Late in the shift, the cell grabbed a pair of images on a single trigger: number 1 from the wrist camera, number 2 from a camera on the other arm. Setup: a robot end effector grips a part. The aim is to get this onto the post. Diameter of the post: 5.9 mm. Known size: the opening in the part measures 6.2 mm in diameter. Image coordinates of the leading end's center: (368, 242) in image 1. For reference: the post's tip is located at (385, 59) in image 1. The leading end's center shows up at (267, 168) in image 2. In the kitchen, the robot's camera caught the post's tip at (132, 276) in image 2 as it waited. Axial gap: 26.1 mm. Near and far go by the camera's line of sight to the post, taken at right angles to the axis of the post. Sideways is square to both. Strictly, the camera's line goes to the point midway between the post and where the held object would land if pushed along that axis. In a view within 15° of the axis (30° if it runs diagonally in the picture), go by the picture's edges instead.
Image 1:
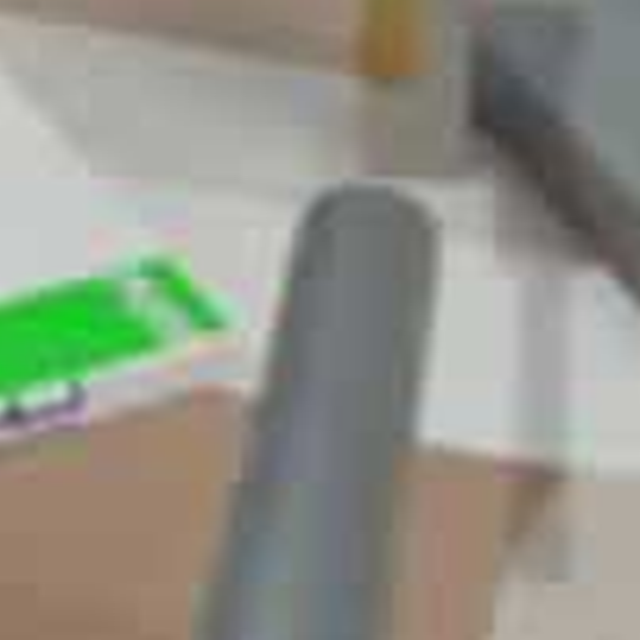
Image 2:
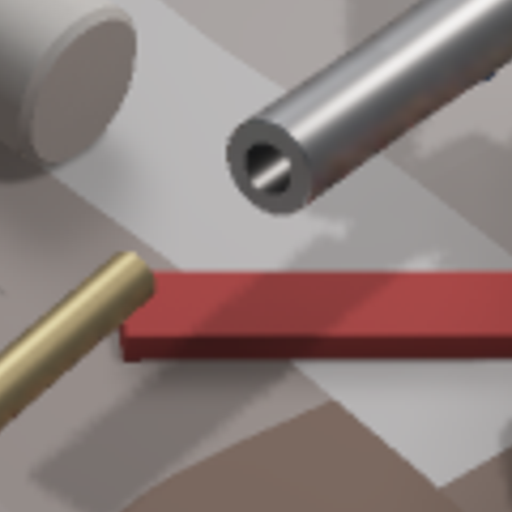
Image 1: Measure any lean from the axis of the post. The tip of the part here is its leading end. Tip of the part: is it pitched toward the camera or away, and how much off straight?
Toward, 5.1°

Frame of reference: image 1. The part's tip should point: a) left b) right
a

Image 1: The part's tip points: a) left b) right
b

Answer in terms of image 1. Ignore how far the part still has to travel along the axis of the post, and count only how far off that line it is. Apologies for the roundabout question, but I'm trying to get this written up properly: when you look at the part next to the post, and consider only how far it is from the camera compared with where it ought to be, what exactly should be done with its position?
Move it closer to the camera
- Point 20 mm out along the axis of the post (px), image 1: (369, 174)
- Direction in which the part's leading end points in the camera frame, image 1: [0.18, -0.63, 0.76]
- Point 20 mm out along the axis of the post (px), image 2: (242, 181)
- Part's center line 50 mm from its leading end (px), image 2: (503, 3)
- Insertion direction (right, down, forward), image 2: [-0.59, 0.54, -0.60]
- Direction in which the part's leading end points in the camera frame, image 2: [-0.61, 0.46, -0.64]
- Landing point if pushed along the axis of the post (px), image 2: (127, 291)
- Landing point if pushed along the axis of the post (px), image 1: (389, 84)

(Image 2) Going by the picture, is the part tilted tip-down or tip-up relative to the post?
tip-up

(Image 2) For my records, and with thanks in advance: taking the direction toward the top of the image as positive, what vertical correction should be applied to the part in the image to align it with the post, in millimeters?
+0.8 mm
